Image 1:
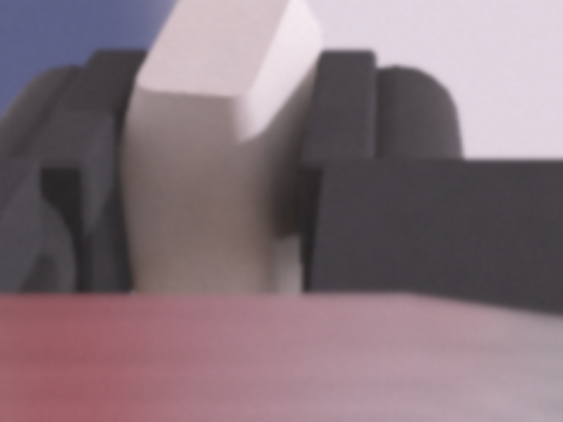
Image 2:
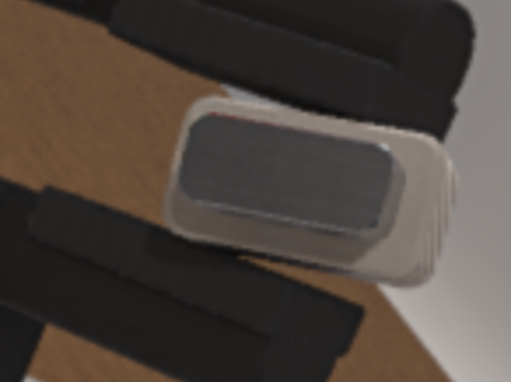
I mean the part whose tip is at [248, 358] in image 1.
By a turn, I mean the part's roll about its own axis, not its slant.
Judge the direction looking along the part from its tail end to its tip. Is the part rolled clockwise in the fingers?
Yes
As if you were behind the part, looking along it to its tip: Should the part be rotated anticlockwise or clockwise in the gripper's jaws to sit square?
Anticlockwise
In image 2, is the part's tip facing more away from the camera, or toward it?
Toward
